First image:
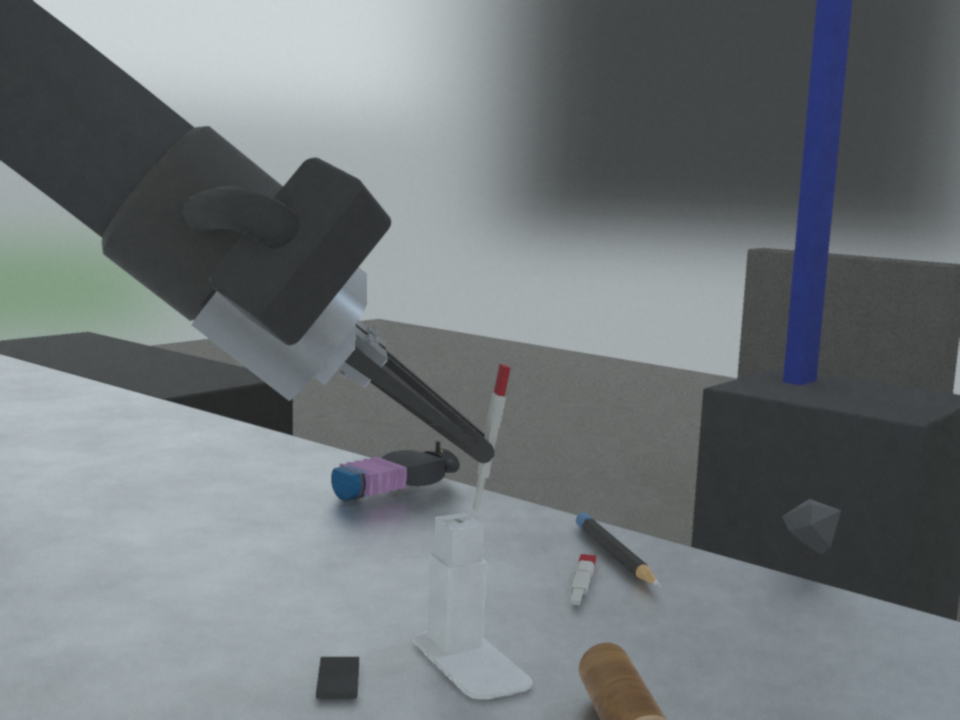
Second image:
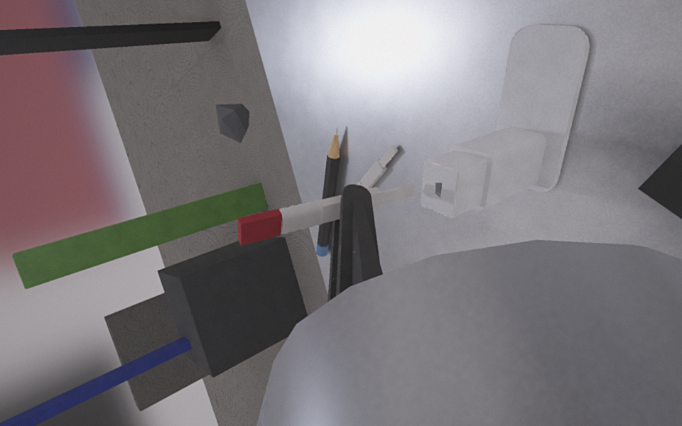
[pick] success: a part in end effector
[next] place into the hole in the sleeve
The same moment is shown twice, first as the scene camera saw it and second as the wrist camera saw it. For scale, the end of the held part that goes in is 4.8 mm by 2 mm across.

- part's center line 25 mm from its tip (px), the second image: [352, 204]
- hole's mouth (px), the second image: [438, 189]
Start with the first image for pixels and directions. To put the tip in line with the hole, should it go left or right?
left
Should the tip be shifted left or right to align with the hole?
left
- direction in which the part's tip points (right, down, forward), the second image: [0.87, -0.22, 0.45]
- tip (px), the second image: [412, 189]
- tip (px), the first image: [475, 509]
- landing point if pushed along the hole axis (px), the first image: [475, 517]
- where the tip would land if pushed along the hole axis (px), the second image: [418, 187]
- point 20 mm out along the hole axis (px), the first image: [460, 475]
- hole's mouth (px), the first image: [459, 520]
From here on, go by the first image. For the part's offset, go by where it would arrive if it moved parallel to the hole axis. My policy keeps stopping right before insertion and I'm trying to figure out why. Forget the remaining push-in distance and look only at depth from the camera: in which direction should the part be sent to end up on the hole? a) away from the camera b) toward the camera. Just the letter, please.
b
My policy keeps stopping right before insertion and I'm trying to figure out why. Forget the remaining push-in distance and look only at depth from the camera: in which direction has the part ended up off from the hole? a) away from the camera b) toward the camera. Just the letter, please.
a
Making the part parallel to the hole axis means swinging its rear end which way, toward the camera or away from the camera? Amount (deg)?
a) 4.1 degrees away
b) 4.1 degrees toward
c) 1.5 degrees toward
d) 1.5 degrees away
b
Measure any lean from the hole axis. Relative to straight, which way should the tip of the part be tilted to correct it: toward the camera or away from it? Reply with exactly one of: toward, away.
away
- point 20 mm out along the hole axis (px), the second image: [397, 206]
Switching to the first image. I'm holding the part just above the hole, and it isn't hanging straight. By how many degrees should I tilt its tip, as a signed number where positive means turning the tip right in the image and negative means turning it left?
9.1°
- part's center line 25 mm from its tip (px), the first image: [487, 453]
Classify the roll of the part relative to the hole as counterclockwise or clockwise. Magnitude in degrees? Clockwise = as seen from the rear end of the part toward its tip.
15.1 degrees clockwise
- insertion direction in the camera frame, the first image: [-0.04, 0.98, 0.18]
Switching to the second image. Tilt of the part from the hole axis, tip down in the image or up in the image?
down
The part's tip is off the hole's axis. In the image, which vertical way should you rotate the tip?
Up
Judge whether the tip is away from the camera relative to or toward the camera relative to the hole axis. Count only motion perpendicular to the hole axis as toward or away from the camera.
away
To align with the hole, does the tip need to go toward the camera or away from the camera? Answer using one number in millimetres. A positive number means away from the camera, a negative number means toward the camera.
-8.2
